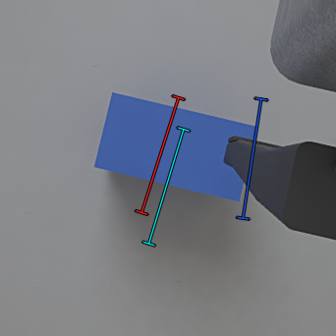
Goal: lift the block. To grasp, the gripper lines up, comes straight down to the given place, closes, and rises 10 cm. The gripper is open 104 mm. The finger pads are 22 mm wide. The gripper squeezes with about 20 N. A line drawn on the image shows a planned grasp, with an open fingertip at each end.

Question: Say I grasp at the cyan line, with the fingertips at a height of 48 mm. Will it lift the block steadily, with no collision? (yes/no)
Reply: no
